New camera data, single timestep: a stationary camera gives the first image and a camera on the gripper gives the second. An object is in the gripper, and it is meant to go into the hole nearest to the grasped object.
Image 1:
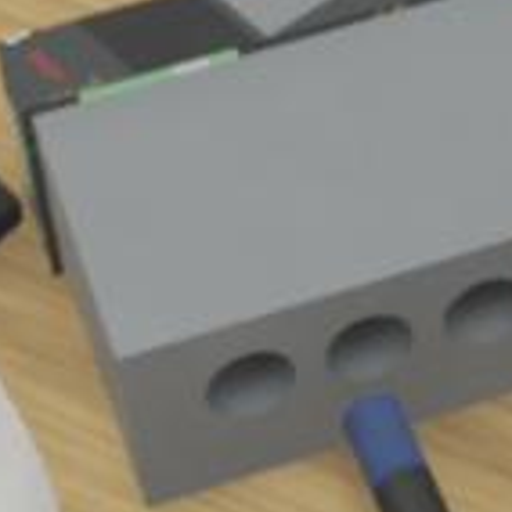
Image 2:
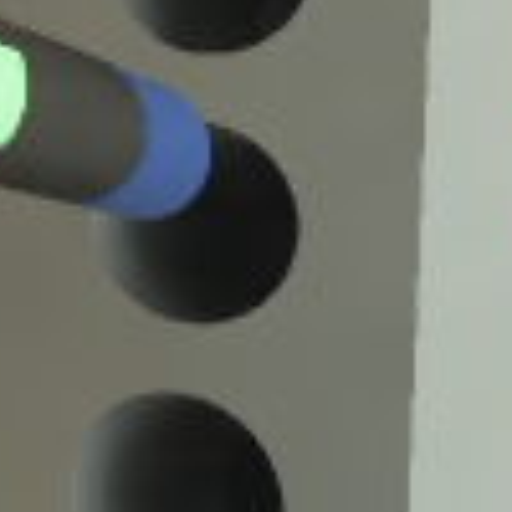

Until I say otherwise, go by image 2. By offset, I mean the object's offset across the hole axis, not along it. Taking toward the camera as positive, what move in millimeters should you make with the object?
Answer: 1.5 mm
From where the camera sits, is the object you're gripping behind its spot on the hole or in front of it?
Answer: Behind
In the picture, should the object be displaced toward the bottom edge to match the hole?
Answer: Yes
